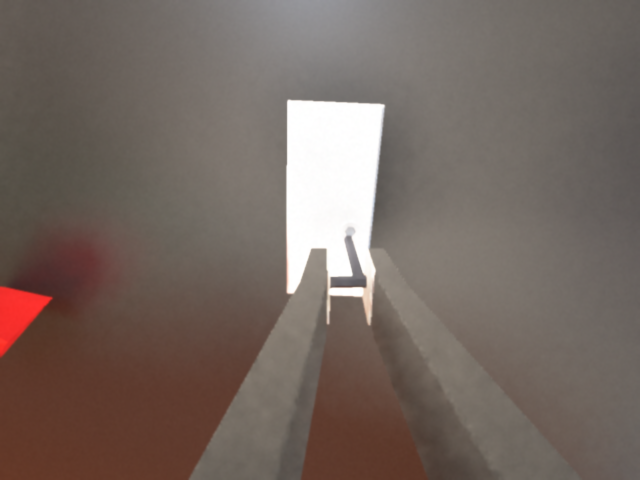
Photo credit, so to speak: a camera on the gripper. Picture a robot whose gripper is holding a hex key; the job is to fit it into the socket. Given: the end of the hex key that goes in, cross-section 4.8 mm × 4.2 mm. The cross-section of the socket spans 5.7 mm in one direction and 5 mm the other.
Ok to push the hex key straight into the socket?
Not yet. Swing the hex key's tail end 2.3° to the left and 9.3° toward the viewer, pivoting on its tip. Shift the hex key 1.8 mm to the right and 3.0 mm toward the viewer. Then guide it straight in.
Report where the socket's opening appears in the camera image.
(350, 231)
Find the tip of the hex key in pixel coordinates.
(348, 239)
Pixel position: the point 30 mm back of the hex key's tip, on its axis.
(358, 276)
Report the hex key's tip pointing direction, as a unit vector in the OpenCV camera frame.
[-0.06, -0.49, 0.87]
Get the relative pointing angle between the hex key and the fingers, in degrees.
9.6°
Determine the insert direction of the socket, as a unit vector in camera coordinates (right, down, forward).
[0.02, -0.35, 0.94]
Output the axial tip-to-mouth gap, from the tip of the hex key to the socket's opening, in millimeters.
1.4 mm
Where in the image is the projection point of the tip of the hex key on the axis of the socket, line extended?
(350, 232)
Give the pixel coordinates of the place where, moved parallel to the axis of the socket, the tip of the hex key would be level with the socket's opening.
(348, 238)
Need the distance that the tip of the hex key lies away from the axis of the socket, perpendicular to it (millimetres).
3.5 mm
